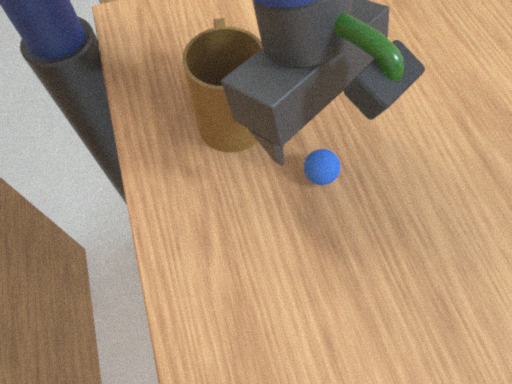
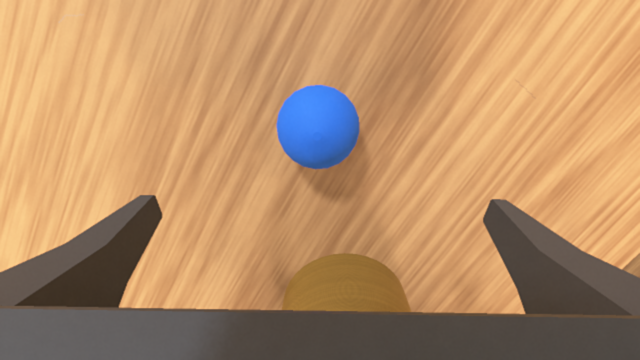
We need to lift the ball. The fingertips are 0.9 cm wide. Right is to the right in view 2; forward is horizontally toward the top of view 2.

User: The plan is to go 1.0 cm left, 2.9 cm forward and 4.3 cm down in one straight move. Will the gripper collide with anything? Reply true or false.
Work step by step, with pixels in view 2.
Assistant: Path of the gripper's tip: (322, 207) to (297, 95)
Height above the table: 7.5 cm to 3.2 cm
Nothing is in the way.
Answer: false
